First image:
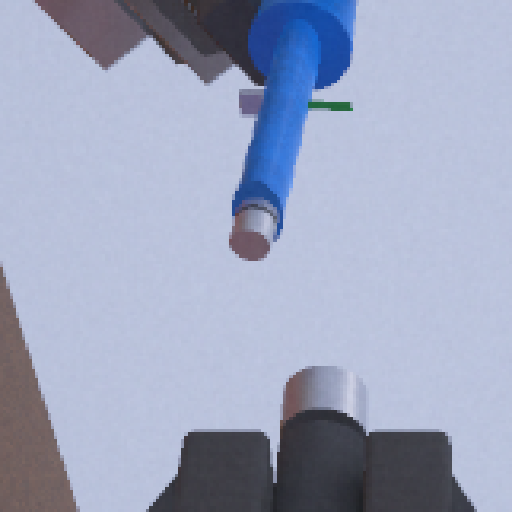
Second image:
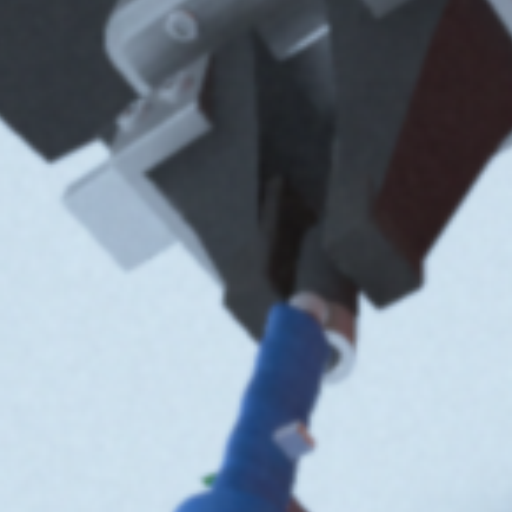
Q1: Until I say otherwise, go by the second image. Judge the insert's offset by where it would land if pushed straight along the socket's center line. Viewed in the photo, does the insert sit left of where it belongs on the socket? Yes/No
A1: Yes
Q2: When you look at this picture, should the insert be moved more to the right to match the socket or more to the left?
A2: right
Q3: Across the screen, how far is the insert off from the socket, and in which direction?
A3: 1.9 mm to the left
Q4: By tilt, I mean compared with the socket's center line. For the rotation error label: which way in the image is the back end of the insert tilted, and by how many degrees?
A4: Left, 6°
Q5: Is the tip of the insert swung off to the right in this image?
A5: Yes.
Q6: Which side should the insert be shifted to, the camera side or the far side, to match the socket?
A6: The far side, 13.1 mm.
